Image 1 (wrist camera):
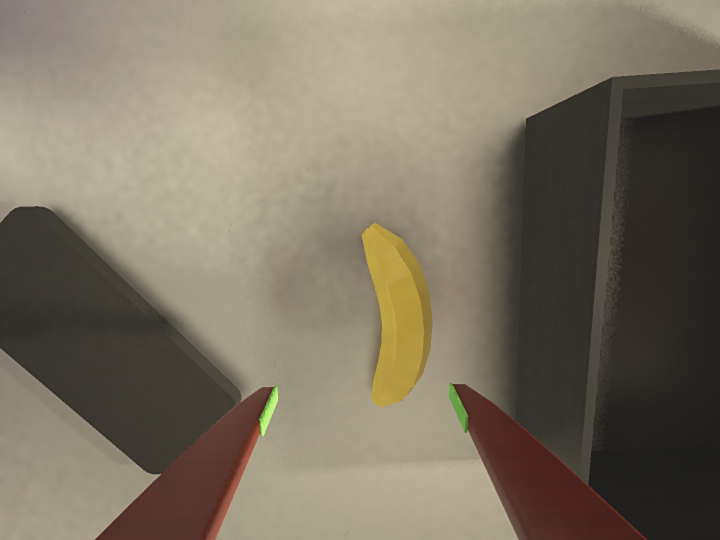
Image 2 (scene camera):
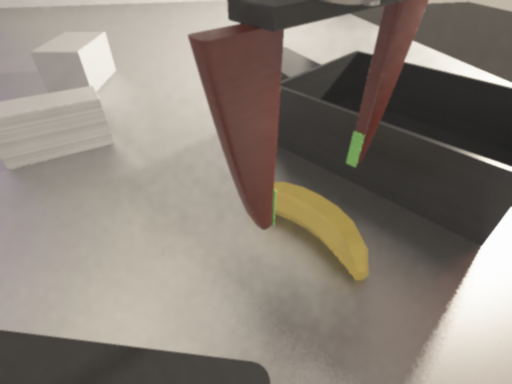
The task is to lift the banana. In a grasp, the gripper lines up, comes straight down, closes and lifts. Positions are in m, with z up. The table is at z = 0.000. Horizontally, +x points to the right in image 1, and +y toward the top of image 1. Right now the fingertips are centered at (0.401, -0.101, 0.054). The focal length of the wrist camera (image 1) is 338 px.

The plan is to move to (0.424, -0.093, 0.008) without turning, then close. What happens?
It's held firmly, and lifts cleanly.

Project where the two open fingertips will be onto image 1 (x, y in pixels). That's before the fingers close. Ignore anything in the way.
(339, 332) and (470, 330)

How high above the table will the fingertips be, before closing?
0.008 m
